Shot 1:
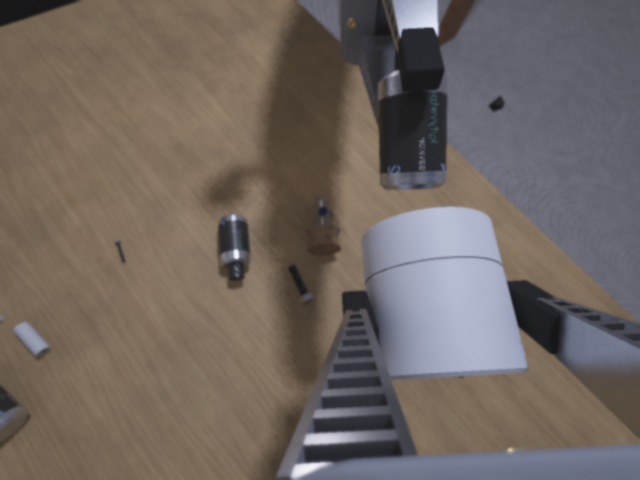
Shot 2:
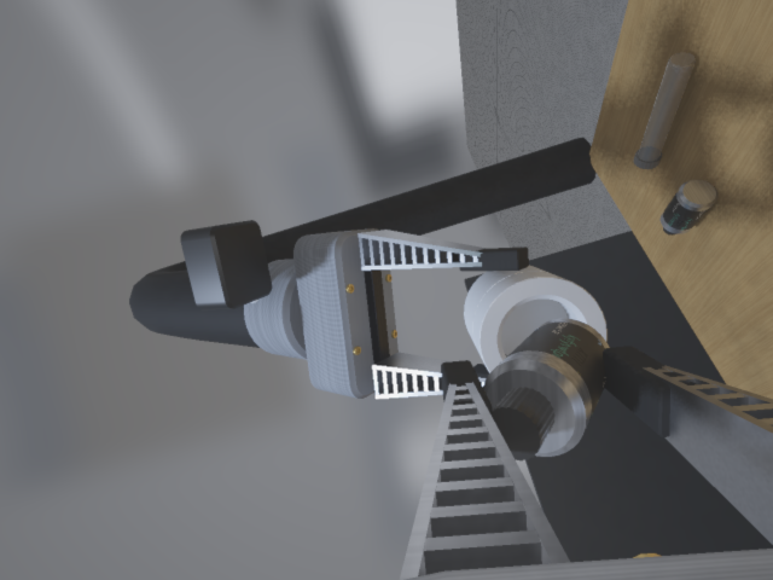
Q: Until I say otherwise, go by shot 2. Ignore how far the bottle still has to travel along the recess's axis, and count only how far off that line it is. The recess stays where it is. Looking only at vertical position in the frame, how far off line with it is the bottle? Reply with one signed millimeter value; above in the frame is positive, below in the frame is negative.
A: +0.7 mm

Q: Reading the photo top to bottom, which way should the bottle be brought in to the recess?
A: Toward the bottom

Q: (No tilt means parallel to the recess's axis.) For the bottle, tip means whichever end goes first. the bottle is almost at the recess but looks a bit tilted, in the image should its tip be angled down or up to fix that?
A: its tip should be angled down.

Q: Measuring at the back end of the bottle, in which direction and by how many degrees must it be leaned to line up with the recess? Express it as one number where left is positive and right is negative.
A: -31.6°

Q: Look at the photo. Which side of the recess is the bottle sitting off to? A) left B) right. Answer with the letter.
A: B

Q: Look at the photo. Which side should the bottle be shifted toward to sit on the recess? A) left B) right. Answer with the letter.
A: A
